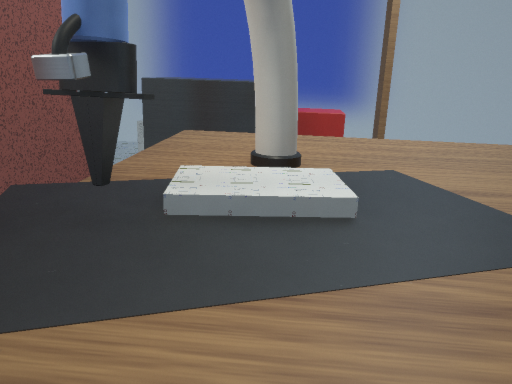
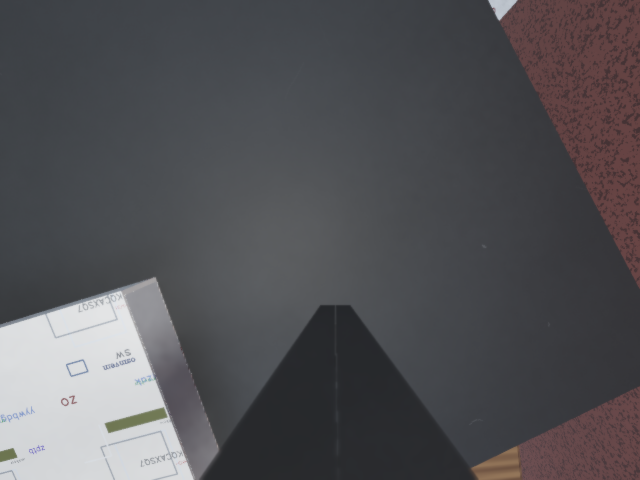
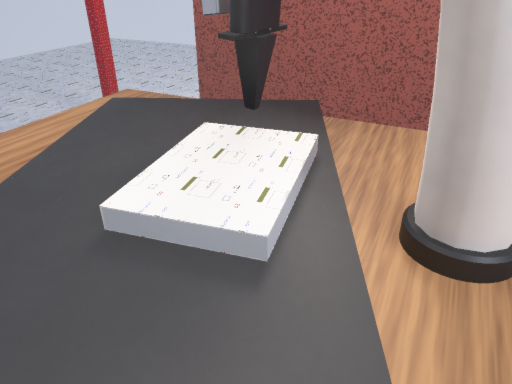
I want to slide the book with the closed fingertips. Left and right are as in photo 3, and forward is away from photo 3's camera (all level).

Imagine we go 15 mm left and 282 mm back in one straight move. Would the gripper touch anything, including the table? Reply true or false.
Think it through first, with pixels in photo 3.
Path of the gripper's tip: [251, 108] to [230, 215]
Height above the table: 22 mm to 22 mm
After 73 mm, a finger hits the book at [251, 127].
Answer: true
